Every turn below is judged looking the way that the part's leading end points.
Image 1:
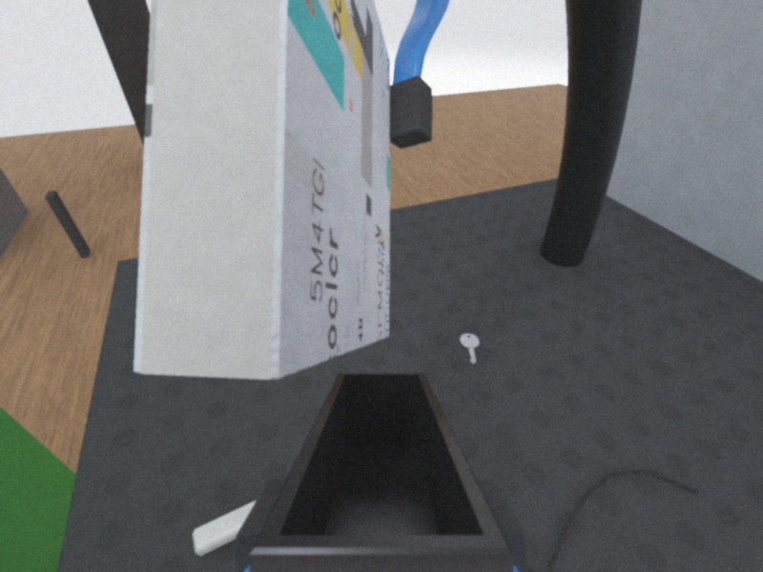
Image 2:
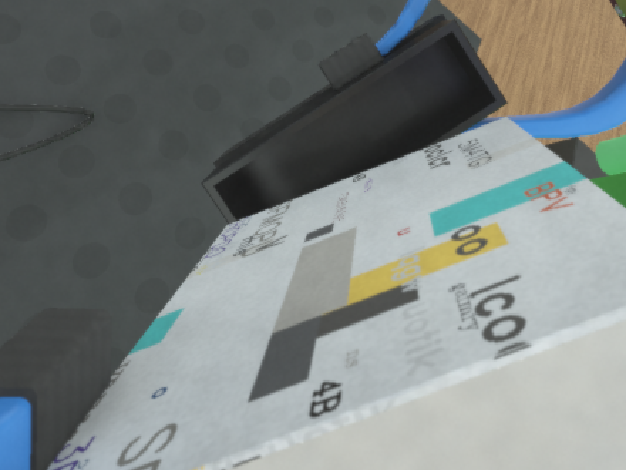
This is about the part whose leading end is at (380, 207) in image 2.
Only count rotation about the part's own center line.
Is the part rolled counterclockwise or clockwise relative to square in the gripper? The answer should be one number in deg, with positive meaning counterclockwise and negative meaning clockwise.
23.4
